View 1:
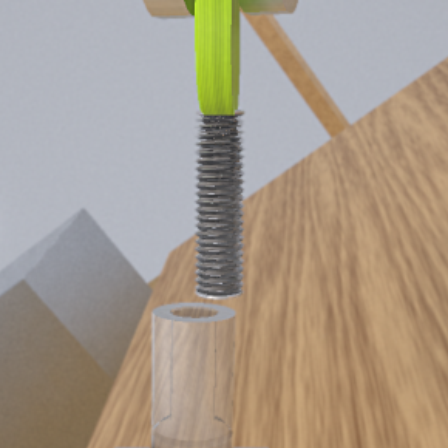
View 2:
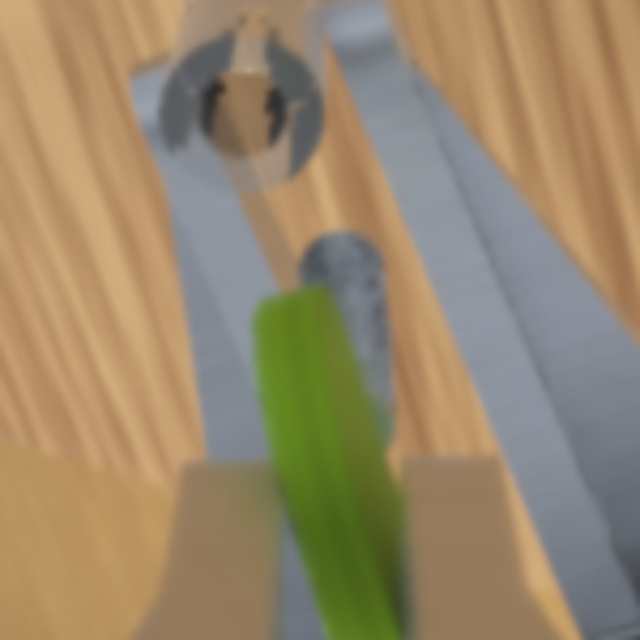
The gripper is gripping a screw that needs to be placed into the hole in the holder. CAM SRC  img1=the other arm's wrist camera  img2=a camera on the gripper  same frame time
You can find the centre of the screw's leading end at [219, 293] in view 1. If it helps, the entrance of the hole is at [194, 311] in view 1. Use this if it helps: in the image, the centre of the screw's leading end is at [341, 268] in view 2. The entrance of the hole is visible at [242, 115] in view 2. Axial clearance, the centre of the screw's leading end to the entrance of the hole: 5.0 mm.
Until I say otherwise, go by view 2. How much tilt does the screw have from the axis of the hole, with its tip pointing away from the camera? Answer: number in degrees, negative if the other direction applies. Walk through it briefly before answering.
Tip at [341, 268]
30 mm back along its center line: [347, 505]
If it were straight, that would be at [346, 477]
The difference has a component of 27.9 px away from the camera
At about 17.05 px/mm, that's 27.9 / 17.05 = 1.6 mm
Its back end leans asin(1.6 / 30) = 3° that way, so its tip points toward the camera
Final answer: -3
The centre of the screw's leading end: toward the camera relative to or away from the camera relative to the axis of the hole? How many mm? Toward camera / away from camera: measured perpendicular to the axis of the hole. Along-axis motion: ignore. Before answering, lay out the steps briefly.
View 2: tip at [341, 268], hole at [242, 115]
View 1: tip at [219, 293], hole at [194, 311]
Let g be the gap along the axis, d the offset away from view 2's camera, and s the offset to the right in view 2
s ≈ 7.3 mm
In view 2 it looks 9.3 mm out along the axis: 0.3 g + 0.95 d - 0.08 s = 9.3
In view 1 it looks 2.3 mm out along the axis: 0.97 g - 0.21 d - 0.1 s = 2.3
Solving: g = 5.0 mm, d = 8.8 mm
Final answer: Away, 8.8 mm
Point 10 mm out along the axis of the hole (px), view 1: [195, 240]
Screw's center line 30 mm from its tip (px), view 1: [220, 37]
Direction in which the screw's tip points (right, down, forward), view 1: [0.00, 0.98, 0.22]
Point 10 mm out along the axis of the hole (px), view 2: [235, 162]
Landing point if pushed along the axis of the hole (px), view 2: [341, 241]
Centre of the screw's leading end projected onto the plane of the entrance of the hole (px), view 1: [218, 333]
